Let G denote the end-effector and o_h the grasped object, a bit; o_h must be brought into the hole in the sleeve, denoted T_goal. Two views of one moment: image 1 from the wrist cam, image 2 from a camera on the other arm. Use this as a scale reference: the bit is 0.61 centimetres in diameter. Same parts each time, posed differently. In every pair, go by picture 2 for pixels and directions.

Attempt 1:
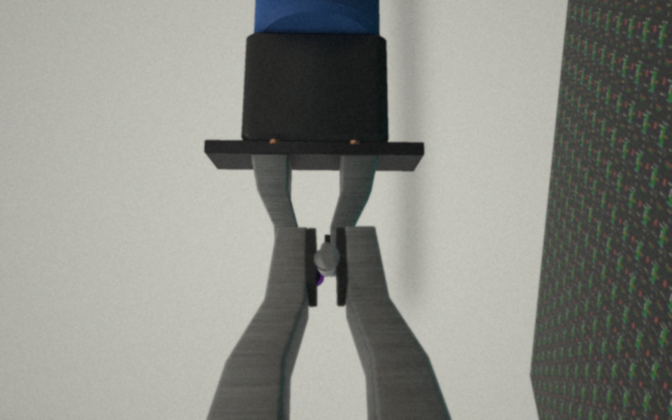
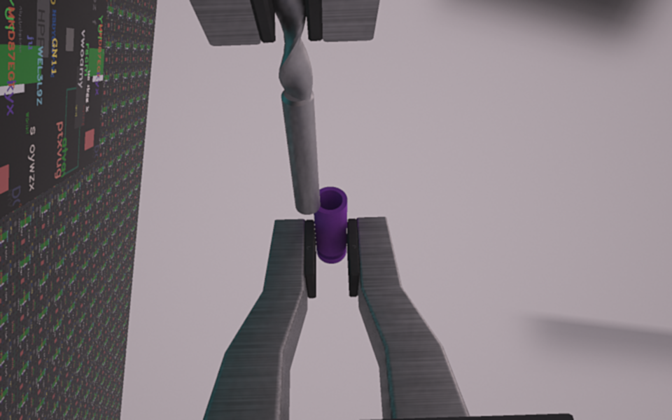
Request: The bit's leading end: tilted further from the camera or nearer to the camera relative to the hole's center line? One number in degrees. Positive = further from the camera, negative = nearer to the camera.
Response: 0.0
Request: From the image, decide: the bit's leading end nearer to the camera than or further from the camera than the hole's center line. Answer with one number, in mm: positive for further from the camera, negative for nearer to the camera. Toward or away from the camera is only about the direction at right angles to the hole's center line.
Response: -2.6
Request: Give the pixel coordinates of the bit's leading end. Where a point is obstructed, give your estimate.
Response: [307, 206]
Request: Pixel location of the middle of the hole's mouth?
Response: [330, 199]

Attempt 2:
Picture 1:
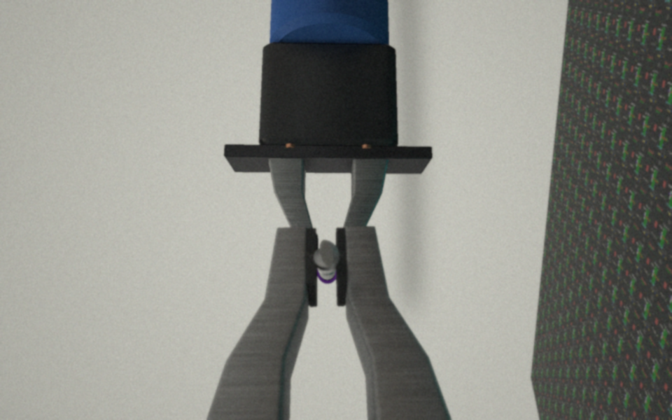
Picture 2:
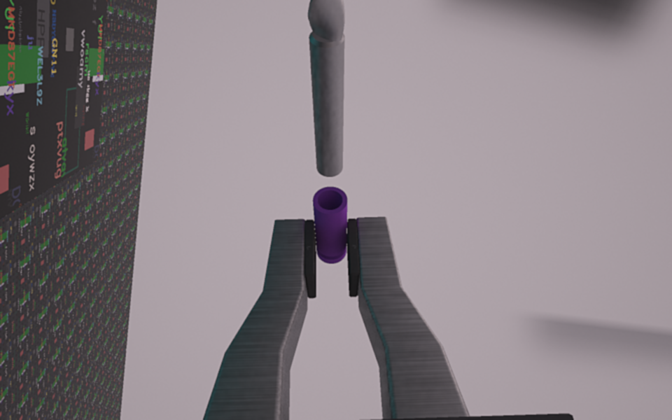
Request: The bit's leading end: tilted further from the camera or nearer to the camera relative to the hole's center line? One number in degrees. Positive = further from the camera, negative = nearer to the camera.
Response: +1.1
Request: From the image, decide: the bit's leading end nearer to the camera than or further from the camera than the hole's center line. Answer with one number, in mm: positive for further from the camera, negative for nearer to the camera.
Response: 0.0
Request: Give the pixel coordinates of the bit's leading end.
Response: [329, 168]
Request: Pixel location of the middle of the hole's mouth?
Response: [330, 199]
